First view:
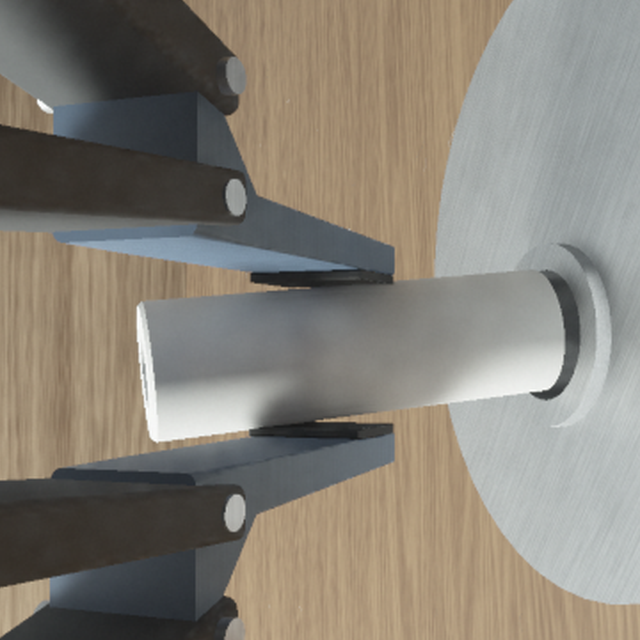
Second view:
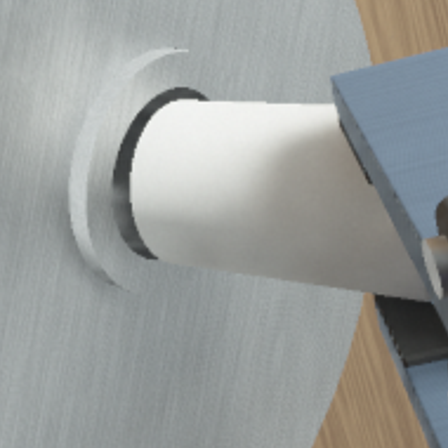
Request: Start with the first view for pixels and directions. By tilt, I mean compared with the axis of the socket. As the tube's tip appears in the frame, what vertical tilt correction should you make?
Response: Tip tilted down

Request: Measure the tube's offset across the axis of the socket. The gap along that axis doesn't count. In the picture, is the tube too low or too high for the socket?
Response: It's too high in the picture.

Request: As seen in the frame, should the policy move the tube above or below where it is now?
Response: Below

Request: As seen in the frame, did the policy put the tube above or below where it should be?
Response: Above

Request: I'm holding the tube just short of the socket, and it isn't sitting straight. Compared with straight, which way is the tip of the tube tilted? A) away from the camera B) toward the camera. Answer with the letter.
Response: B
